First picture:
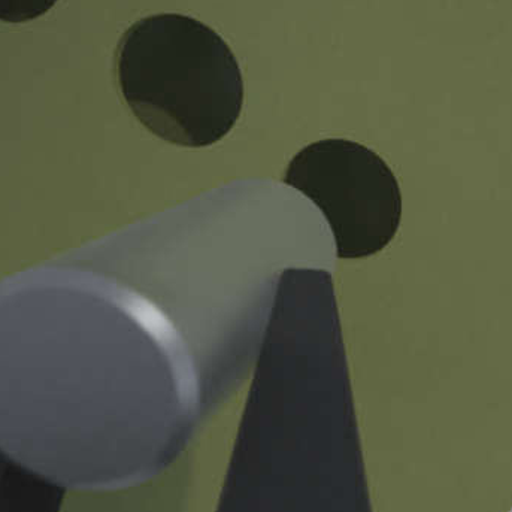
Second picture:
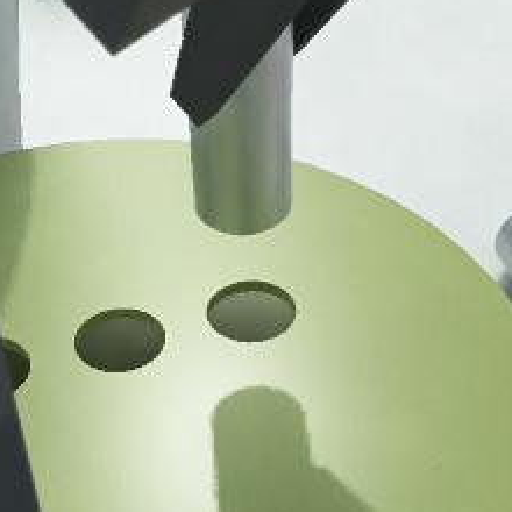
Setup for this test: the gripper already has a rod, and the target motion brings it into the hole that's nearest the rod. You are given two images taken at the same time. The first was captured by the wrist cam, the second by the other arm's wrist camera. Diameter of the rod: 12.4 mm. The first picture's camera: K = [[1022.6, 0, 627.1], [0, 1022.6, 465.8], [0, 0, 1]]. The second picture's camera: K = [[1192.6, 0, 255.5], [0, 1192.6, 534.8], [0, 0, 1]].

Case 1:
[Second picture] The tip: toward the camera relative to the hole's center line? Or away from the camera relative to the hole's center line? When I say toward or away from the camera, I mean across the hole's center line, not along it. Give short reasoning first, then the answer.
The second picture: tip at (243,208), hole at (251,310)
The first picture: tip at (267,248), hole at (340,201)
Let g be the gap along the axis, d the offset away from the second picture's camera, and s the offset to the right in the second picture
s ≈ -0.6 mm
In the second picture it looks 12.9 mm out along the axis: 0.74 g + 0.68 d = 12.9
In the first picture it looks 7.7 mm out along the axis: 0.23 g - 0.97 d - 0.04 s = 7.7
Solving: g = 20.3 mm, d = -3.1 mm
Final answer: Toward
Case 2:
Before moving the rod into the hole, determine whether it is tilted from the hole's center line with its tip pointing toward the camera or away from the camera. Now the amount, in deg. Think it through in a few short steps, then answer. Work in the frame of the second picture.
If it were straight, the rod would be seen about 52° from end-on
It's seen about 52° from end-on
Its tail end leans 52 - 52 = 0°
Final answer: 0 deg
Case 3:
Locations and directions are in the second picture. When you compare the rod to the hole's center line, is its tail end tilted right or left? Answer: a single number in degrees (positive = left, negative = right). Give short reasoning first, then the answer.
Tip at (243,208)
10 mm back along its center line: (241,140)
If it were straight, that would be at (241,140)
The difference has a component of 0.0 px left
At about 8.24 px/mm, that's 0.0 / 8.24 = 0.0 mm
Its tail end leans asin(0.0 / 10) = 0° that way
Final answer: 0
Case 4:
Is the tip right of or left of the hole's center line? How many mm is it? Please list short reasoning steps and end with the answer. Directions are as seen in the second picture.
Tip at (243,208), hole at (251,310)
Gap along the axis ≈ 20.4 mm
Pushed straight in, it lands at (247,325)
Its miss has a component of 4.5 px left
Scale that way ≈ 7.02 px/mm
Offset = 4.5 / 7.02 = 0.6 mm
Final answer: 0.6 mm left
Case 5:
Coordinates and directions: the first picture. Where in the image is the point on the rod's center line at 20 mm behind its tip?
(196,299)
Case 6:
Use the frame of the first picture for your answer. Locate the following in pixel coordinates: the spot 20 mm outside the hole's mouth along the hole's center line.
(298,232)
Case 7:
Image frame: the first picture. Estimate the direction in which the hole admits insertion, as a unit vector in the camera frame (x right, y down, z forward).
[-0.07, -0.38, 0.92]
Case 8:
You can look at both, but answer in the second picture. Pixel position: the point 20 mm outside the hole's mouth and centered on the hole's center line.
(247,195)
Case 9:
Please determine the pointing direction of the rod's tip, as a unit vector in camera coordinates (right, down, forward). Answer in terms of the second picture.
[0.02, 0.60, 0.80]
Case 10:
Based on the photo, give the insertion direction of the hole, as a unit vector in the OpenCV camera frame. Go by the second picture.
[0.02, 0.60, 0.80]
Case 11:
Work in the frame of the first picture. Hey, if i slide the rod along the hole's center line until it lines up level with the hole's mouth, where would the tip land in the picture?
(315,214)
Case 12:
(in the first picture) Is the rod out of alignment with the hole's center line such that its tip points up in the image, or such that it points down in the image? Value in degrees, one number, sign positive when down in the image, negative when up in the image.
0
